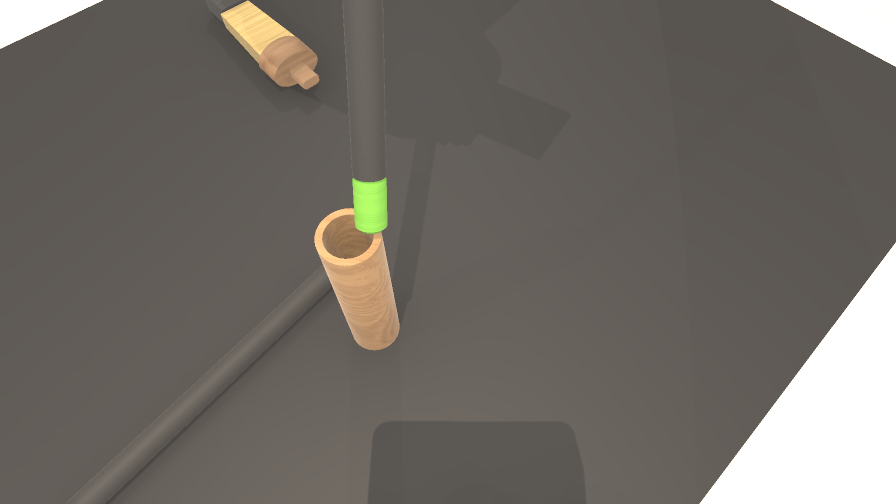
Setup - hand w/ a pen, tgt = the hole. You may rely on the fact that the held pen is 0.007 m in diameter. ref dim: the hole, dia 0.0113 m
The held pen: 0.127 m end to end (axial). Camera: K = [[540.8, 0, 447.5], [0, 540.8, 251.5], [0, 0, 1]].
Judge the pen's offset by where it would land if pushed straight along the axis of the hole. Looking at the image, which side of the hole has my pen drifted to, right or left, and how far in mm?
Right, 5 mm

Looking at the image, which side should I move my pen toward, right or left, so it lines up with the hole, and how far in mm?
Left, 5 mm

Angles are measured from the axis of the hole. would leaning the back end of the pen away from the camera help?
no

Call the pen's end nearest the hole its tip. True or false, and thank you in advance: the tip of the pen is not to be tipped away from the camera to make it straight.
False

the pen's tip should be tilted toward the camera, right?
no

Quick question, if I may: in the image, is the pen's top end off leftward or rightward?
It is off 10° rightward.

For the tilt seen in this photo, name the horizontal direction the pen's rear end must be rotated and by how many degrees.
Left, 10°

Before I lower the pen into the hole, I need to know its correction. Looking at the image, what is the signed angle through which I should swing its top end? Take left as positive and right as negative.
10°
